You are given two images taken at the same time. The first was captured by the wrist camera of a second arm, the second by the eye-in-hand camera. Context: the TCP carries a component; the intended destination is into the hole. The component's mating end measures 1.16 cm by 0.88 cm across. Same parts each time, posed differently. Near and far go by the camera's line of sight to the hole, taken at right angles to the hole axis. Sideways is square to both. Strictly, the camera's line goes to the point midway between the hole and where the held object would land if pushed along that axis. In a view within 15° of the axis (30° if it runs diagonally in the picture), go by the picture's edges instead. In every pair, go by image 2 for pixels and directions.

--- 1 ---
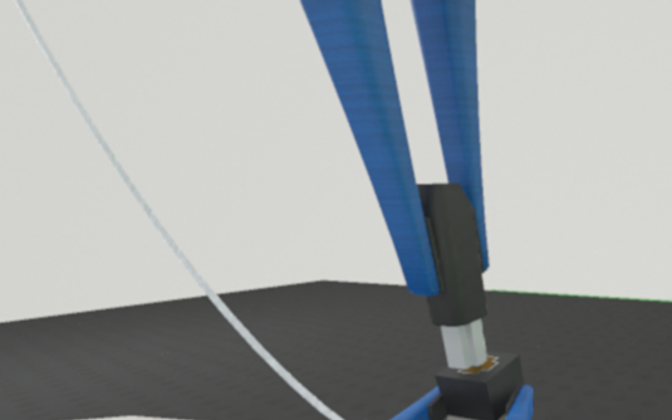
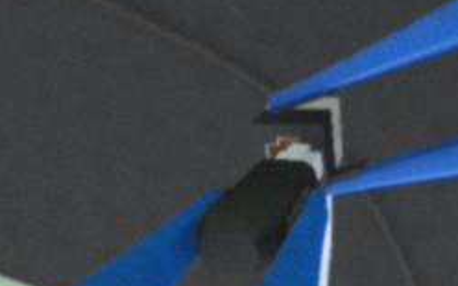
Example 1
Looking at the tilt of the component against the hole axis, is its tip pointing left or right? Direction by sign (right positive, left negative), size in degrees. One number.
4

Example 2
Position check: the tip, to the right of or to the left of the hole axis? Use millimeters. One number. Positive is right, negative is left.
4

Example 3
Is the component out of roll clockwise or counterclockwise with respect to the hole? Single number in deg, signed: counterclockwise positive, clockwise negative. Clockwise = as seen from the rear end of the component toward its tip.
0

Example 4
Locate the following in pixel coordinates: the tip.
[302, 162]

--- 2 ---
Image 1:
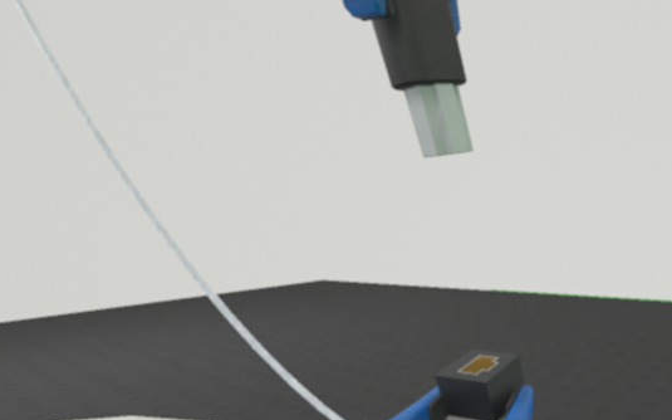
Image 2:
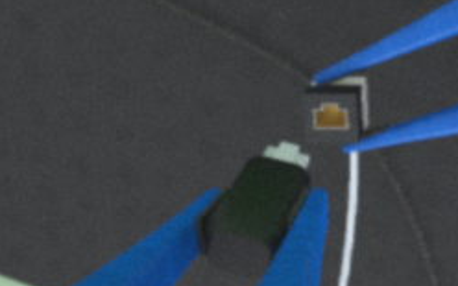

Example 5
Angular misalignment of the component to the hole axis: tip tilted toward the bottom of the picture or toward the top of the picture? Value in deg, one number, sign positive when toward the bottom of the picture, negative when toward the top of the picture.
-2

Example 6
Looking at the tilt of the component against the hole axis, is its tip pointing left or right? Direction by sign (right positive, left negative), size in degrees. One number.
-3

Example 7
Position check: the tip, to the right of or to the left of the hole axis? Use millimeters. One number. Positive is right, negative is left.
-1

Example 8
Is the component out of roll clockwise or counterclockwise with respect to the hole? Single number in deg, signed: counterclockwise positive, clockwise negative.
-17

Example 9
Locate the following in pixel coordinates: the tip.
[287, 161]
